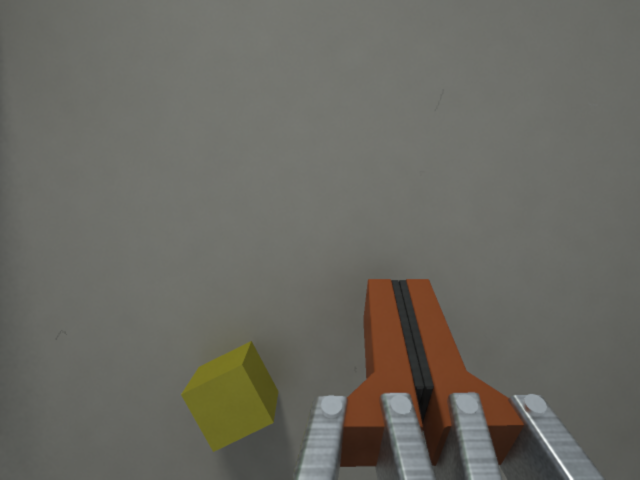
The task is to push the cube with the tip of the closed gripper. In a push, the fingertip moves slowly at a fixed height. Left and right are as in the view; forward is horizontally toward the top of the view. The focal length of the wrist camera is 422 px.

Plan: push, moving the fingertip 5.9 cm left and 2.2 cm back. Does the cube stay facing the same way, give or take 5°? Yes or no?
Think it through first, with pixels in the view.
The push goes from (394, 300) to (208, 370).
In the view, it goes mostly left.
The center of mass is at (233, 392). Projected to the push's height, it's at (232, 396).
The push's line passes above the center of mass.
Pushing left, above the center of mass, turns it counterclockwise.
Answer: No
